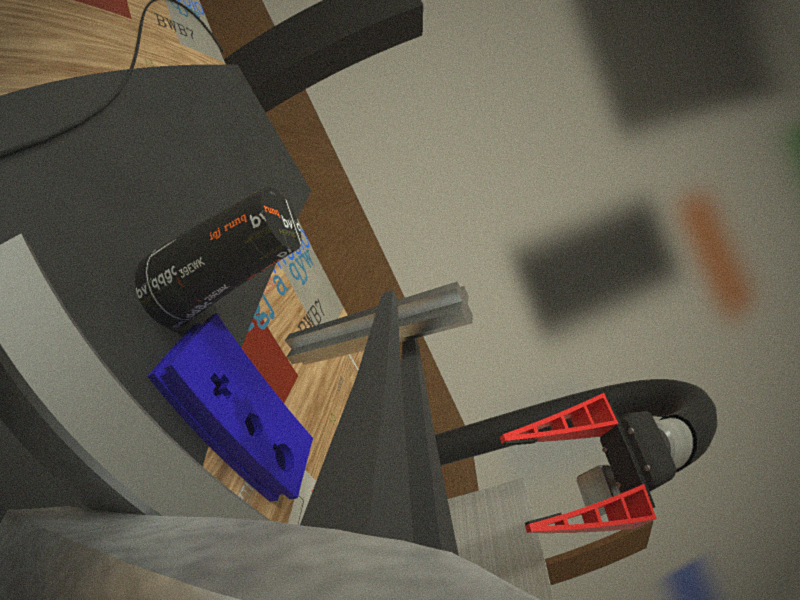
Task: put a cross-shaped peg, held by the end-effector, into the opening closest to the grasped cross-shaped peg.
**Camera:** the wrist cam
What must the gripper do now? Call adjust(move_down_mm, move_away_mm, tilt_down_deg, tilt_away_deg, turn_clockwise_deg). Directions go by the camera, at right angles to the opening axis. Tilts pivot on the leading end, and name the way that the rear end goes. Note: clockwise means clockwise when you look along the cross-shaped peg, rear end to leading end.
adjust(3.8, 4.7, -5, 13, 2)
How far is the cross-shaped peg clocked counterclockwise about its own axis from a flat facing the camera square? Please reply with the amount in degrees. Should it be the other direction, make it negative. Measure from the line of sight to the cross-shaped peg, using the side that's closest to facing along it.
31
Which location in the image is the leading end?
(296,349)
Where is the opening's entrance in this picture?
(221,386)
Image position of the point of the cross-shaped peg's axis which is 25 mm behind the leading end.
(340,337)
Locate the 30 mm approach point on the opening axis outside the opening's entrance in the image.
(262,371)
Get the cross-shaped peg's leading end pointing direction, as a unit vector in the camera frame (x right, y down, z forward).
[-0.87, 0.27, 0.42]
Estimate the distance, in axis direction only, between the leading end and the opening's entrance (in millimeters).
55.5
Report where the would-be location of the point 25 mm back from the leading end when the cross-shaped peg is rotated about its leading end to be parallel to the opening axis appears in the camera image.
(345,330)
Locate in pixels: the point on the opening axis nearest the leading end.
(304,355)
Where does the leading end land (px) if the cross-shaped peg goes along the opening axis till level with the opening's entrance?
(212,381)
